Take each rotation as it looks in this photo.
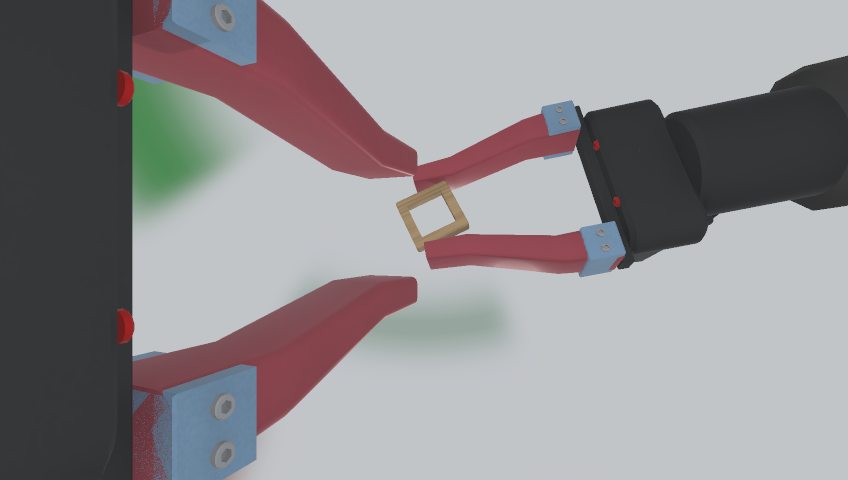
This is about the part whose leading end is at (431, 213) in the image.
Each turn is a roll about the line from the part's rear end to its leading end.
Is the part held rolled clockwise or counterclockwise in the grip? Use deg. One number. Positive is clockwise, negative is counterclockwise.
-15.4

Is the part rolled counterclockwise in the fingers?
yes
